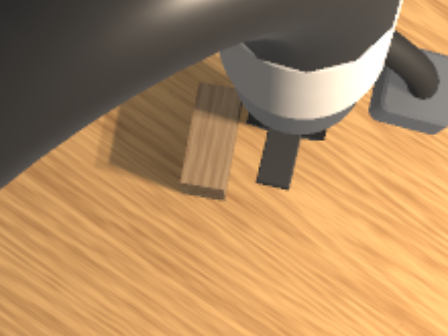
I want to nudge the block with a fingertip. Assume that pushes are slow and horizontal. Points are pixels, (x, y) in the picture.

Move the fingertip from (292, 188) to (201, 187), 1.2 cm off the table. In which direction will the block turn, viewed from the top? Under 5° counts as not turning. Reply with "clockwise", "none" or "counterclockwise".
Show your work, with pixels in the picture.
In the picture, it goes mostly left.
The center of mass is at (211, 142).
The push's line passes below the center of mass.
Pushing left, below the center of mass, turns it clockwise.
Answer: clockwise
